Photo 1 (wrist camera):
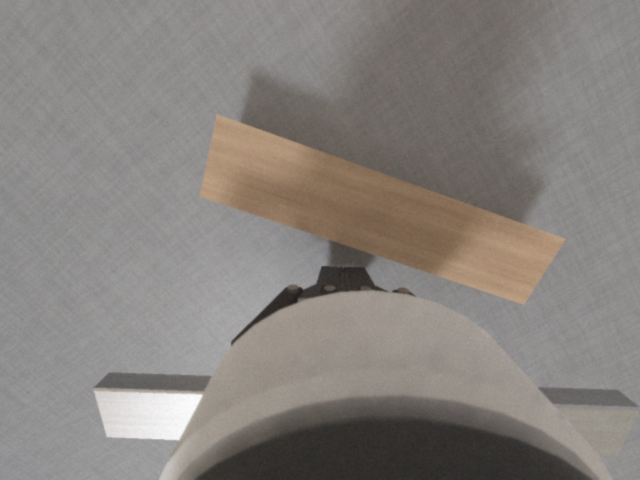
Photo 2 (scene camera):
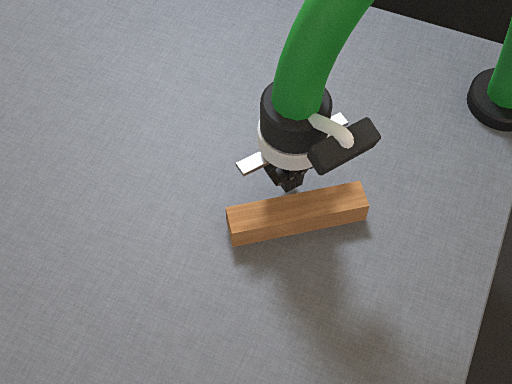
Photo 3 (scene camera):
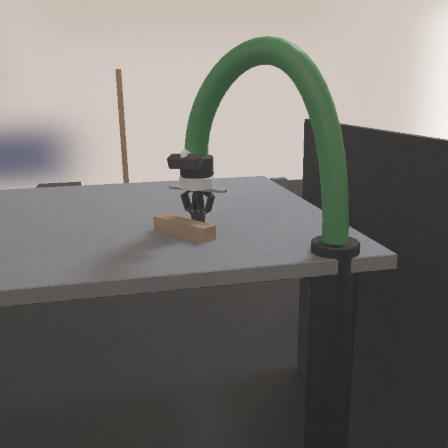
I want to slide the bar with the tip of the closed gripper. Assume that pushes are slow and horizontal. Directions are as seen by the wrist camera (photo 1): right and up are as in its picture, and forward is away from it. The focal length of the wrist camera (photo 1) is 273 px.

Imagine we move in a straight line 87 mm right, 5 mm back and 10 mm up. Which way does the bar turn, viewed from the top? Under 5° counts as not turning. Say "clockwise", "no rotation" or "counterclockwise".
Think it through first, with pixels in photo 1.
The push goes from (342, 282) to (515, 264).
In photo 1, it goes mostly right.
The center of mass is at (377, 211).
The push's line passes below the center of mass.
Pushing right, below the center of mass, turns it counterclockwise.
Answer: counterclockwise

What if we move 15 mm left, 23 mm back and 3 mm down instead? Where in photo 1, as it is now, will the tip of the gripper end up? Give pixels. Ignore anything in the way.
(311, 296)

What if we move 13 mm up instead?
(342, 258)

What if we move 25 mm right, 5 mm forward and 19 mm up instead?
(386, 245)
